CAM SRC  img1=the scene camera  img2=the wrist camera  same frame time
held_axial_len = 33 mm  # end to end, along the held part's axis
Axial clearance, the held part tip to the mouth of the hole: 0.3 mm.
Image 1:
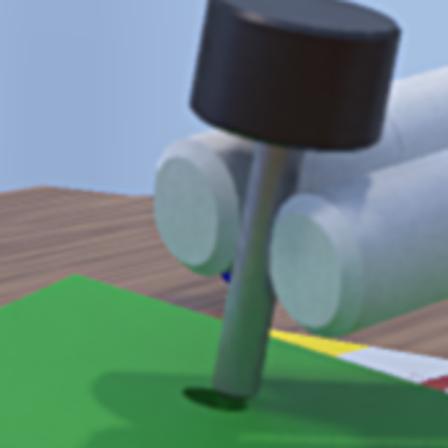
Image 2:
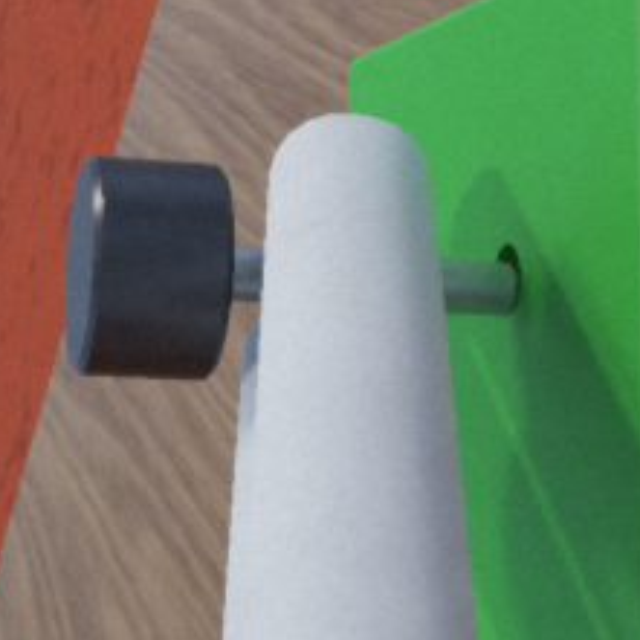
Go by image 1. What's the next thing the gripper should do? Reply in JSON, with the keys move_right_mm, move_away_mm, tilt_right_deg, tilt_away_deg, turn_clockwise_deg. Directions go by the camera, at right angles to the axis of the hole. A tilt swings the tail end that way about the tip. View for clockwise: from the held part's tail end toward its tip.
{"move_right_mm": -1.4, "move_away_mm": -1.8, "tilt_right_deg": 4, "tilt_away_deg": 3, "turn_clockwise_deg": 0}
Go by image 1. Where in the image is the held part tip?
(234, 394)
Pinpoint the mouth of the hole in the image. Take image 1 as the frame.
(215, 399)
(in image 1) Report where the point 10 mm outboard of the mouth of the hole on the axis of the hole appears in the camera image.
(244, 283)
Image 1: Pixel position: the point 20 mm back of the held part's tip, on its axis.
(277, 163)
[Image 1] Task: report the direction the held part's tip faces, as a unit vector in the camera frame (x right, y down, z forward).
[-0.19, 0.97, 0.16]
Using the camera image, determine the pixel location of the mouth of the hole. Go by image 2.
(507, 279)
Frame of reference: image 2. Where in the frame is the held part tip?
(514, 290)
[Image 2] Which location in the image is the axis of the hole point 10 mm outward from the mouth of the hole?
(383, 278)
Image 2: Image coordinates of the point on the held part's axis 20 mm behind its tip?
(256, 275)
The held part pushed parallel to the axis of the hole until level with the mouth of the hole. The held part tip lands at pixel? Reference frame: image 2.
(517, 290)
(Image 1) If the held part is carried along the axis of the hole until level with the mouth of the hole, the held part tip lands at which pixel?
(233, 397)
